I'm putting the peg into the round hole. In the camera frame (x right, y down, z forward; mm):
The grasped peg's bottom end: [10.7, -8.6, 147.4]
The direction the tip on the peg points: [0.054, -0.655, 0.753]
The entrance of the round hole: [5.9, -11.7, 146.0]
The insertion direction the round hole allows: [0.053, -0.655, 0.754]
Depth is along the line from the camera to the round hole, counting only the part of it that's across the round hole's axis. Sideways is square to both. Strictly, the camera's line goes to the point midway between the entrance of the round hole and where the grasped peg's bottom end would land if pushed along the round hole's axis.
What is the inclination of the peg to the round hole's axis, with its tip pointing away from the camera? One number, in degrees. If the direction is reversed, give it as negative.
0
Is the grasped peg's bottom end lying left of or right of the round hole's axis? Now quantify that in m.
0.0047 m right
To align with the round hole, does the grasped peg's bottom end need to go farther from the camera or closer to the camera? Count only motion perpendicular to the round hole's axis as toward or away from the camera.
closer
